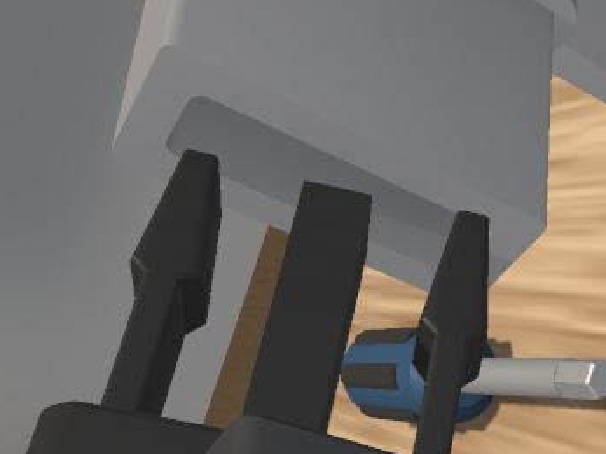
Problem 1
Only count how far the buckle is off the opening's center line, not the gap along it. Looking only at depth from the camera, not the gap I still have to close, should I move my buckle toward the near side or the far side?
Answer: Toward the far side.

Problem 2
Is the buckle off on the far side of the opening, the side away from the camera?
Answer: No

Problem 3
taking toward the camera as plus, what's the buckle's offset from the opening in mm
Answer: +2 mm

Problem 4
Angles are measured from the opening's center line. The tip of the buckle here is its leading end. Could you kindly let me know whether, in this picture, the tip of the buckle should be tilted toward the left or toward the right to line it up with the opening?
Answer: The tip should be tilted toward the left.

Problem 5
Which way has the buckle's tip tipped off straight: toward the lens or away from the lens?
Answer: Away from the lens, by 1.7°.

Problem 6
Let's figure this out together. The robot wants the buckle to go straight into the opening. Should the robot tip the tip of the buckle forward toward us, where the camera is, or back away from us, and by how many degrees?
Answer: Forward toward us, 1.7 degrees.

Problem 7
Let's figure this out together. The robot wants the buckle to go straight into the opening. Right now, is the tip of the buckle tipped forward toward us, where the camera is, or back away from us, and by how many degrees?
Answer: Back away from us, 1.7 degrees.

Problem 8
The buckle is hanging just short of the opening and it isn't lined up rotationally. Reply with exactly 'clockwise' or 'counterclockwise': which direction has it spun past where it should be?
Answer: counterclockwise
